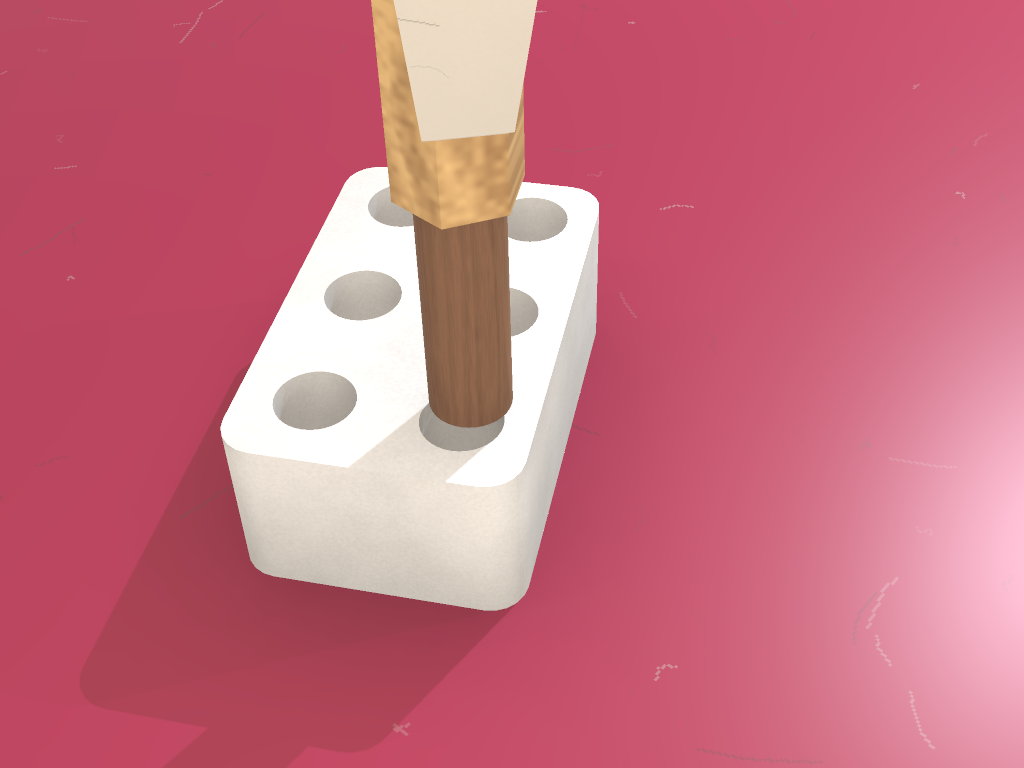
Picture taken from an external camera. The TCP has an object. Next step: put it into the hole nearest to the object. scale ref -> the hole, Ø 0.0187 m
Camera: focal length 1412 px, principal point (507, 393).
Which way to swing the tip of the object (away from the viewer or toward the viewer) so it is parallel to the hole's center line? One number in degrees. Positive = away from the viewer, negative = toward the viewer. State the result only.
0
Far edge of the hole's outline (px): (459, 391)
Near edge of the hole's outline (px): (463, 451)
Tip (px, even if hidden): (471, 404)
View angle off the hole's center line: 45°
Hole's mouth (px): (461, 420)
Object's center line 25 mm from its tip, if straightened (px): (466, 317)
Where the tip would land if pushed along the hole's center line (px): (471, 412)
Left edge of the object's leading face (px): (438, 406)
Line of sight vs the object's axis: 46°

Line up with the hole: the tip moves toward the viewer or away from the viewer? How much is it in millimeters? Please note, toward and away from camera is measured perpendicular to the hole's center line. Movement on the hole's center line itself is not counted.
2.4 mm toward
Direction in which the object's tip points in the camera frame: [0.02, 0.72, 0.69]
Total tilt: 0°
